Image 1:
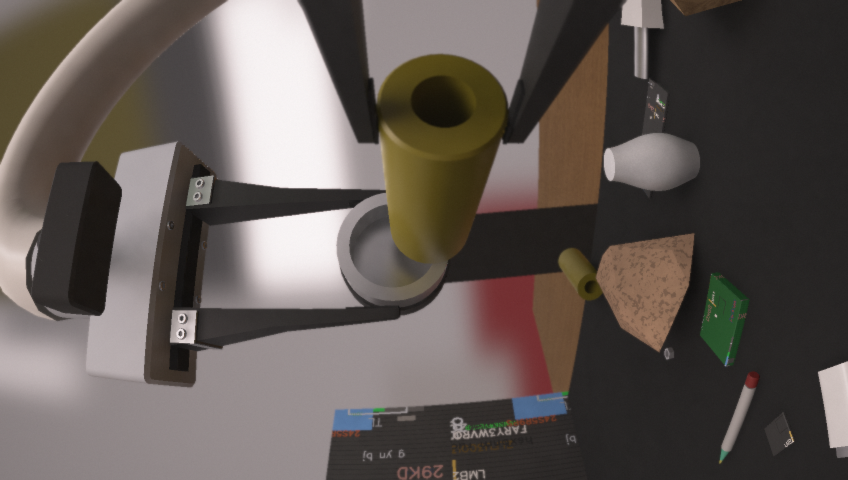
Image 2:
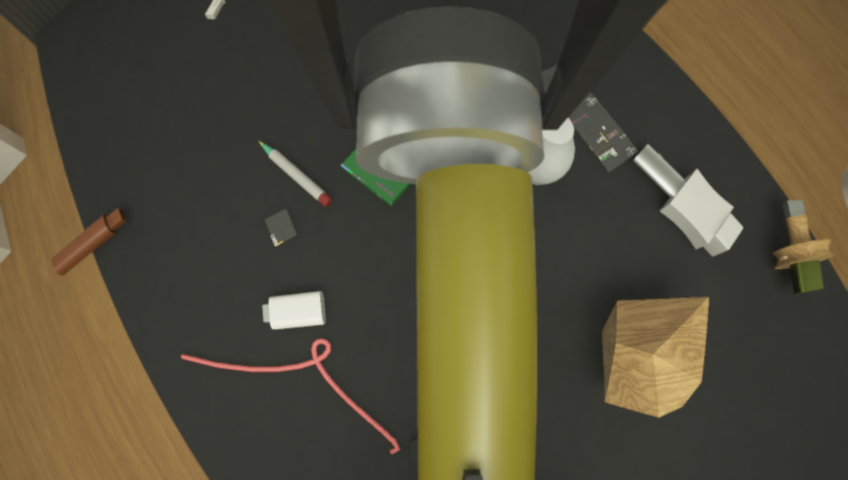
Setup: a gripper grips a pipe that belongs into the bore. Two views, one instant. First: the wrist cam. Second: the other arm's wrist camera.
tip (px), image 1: (429, 225)
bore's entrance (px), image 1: (393, 244)
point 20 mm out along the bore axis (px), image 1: (391, 229)
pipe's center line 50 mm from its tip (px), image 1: (435, 178)
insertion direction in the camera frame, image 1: [-0.03, 0.32, 0.95]
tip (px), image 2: (474, 180)
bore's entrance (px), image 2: (450, 162)
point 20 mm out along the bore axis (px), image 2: (451, 232)
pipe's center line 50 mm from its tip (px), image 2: (477, 340)
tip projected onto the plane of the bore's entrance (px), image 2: (474, 178)
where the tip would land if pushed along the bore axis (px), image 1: (429, 226)
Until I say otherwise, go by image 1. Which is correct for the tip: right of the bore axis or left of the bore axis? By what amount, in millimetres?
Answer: right, 17.1 mm
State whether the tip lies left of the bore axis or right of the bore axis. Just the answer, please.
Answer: right
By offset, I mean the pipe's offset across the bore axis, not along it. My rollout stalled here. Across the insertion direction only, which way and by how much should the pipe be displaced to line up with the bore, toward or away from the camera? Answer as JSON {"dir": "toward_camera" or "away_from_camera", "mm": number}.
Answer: {"dir": "toward_camera", "mm": 9.0}
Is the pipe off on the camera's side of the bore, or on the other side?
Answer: the other side
